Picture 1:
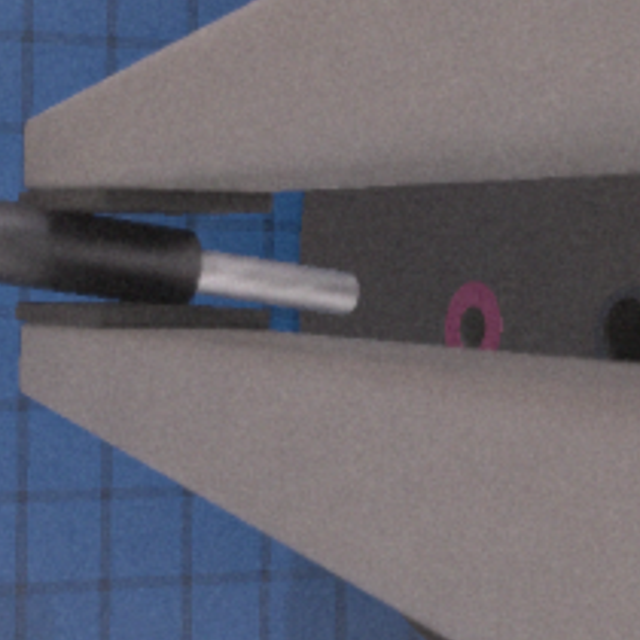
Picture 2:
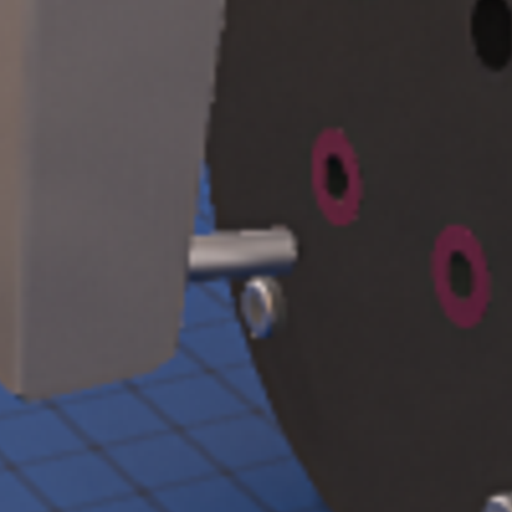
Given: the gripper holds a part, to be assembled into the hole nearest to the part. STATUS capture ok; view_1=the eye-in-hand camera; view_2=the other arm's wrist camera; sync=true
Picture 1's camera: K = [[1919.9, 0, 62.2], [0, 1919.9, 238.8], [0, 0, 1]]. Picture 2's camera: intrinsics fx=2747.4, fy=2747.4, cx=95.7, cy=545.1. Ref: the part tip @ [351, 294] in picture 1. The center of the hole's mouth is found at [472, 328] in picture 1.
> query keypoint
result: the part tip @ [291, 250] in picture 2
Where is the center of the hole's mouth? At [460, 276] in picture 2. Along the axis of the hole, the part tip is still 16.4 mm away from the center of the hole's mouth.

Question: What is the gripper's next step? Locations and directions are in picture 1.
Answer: Tilt the part's tail end 3.7° down in the image and 2.6° farther from the camera, pivoting on its tip. Shift the part 2.4 mm down in the image and 4.0 mm farther from the camera. Then push it straight in.
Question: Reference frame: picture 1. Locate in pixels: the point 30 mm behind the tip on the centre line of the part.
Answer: [61, 250]
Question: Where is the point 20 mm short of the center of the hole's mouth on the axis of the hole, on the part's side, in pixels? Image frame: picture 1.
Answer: [294, 316]
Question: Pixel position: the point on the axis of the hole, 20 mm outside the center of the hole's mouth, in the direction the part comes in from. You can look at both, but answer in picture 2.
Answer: [264, 310]
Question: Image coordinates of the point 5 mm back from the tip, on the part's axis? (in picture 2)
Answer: [239, 255]
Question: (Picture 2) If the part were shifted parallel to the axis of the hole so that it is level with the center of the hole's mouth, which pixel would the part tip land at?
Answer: [452, 224]
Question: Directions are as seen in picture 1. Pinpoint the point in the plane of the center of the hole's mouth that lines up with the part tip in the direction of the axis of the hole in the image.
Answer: [498, 305]
